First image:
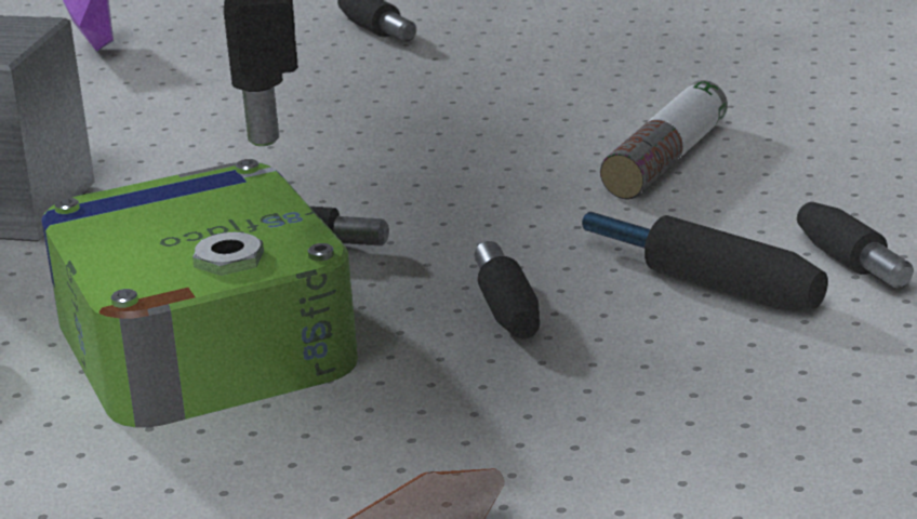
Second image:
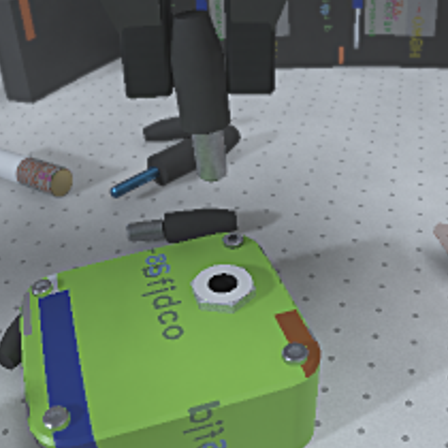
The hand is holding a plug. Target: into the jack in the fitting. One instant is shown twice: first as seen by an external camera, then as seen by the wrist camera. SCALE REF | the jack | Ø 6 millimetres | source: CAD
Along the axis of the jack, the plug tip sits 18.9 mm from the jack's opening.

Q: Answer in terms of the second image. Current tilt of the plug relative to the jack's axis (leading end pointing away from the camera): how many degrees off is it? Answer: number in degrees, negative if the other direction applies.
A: 0
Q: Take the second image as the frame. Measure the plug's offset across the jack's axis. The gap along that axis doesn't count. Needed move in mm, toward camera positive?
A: 8.3 mm
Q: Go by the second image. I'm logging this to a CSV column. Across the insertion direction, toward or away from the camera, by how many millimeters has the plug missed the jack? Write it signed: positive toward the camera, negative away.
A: -8.3
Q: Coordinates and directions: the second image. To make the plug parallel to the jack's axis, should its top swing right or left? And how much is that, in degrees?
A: Right, 2°
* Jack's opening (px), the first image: (227, 247)
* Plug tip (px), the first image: (264, 142)
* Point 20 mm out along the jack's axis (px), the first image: (215, 142)
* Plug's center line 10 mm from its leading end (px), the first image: (258, 87)
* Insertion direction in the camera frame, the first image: [0.05, 0.89, 0.45]
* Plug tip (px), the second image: (213, 176)
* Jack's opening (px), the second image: (222, 283)
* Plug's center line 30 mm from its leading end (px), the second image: (191, 20)
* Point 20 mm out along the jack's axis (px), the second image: (215, 194)
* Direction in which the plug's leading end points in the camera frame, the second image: [0.09, 0.69, 0.72]
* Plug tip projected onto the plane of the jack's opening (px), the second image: (220, 257)
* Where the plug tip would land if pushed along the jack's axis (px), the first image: (274, 241)
